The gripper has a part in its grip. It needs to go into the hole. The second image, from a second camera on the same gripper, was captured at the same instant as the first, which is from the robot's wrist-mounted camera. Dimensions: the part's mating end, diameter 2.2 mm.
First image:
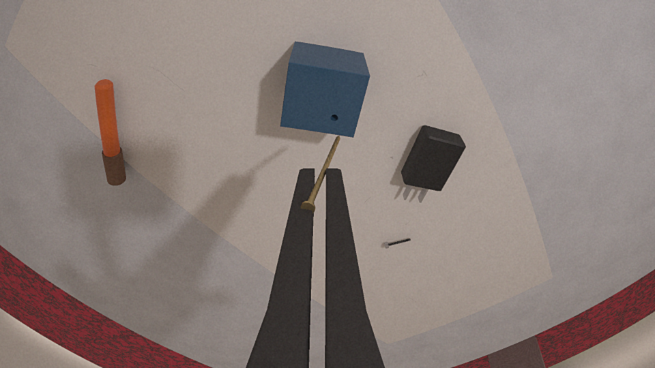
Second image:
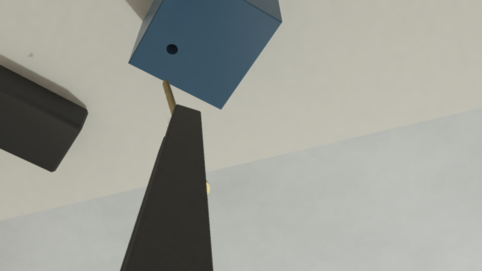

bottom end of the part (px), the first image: (339, 135)
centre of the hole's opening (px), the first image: (334, 117)
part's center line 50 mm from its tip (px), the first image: (316, 189)
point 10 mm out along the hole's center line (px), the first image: (334, 127)
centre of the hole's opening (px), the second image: (172, 49)
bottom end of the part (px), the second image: (164, 79)
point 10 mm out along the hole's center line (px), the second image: (169, 63)
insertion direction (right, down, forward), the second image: [-0.02, -0.57, 0.82]
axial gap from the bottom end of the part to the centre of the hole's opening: 17.5 mm
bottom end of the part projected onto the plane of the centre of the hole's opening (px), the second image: (170, 54)
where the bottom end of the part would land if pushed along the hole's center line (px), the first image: (338, 117)
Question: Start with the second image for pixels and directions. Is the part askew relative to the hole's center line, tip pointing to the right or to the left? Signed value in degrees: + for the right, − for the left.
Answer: -10.9
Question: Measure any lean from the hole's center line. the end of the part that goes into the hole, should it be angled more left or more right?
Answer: right
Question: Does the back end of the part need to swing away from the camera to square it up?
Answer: Yes
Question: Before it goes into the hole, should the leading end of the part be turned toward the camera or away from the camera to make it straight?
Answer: toward
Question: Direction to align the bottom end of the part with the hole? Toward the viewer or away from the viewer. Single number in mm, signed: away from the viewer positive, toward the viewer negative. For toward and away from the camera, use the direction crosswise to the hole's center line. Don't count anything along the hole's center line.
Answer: -2.0
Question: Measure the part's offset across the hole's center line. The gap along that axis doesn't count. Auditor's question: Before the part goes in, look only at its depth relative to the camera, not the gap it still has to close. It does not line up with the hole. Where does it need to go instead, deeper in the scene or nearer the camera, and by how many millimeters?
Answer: Nearer the camera, 2.0 mm
